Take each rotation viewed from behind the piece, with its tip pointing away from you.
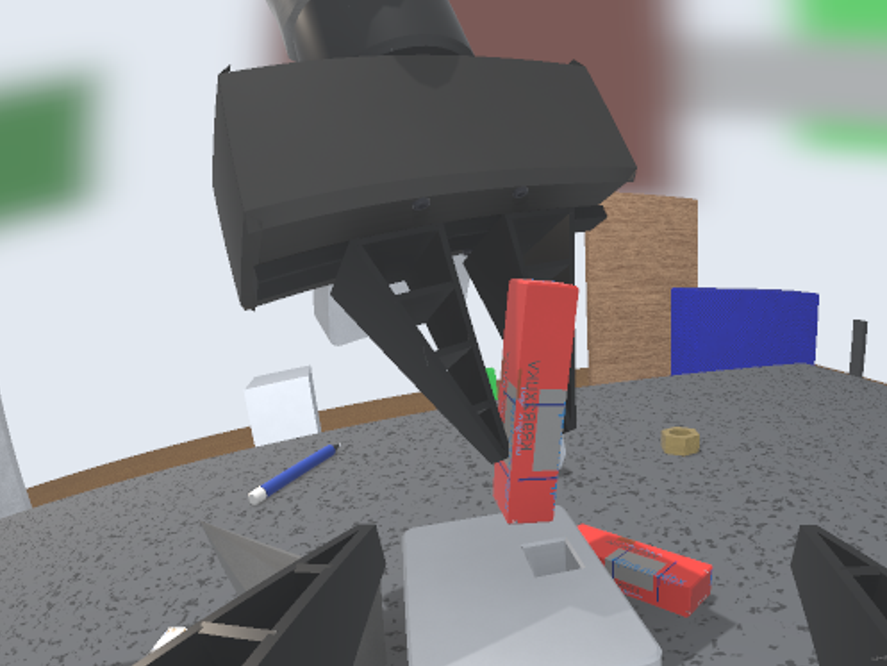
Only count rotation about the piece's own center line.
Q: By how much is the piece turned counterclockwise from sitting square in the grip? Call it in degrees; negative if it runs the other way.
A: -21
